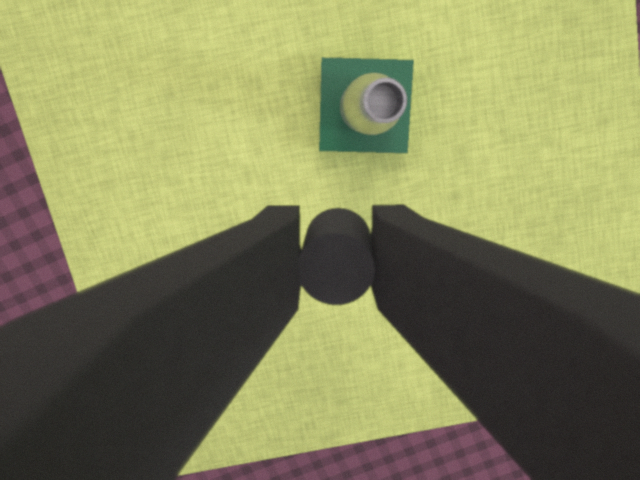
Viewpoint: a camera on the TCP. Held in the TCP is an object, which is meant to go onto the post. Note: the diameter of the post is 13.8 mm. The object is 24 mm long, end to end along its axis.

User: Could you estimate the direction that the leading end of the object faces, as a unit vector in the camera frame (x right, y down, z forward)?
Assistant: [0.06, -0.32, 0.94]
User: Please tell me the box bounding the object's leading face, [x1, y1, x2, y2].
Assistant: [305, 207, 371, 269]
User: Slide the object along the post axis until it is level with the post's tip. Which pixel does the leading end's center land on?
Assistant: (336, 224)
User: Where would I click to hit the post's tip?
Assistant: (385, 100)
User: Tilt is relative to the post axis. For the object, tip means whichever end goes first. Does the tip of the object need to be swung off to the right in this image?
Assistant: No.
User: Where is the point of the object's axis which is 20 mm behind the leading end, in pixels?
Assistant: (336, 264)
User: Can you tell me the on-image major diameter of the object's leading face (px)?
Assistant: 66 px
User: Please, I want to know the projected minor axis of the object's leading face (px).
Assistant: 62 px
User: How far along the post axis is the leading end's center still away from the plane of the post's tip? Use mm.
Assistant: Unclear when looking along the axis: roughly 8 to 26 mm. A side view would help.
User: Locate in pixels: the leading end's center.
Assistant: (338, 239)
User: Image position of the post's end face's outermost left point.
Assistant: (363, 100)
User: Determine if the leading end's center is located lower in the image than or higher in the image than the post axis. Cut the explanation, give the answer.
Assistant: lower
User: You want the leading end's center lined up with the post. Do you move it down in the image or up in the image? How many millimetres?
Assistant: up, 40 mm
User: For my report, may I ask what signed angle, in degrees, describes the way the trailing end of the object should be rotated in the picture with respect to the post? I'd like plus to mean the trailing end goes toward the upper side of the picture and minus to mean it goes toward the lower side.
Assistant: +5°
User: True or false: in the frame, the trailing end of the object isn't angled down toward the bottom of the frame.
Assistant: False
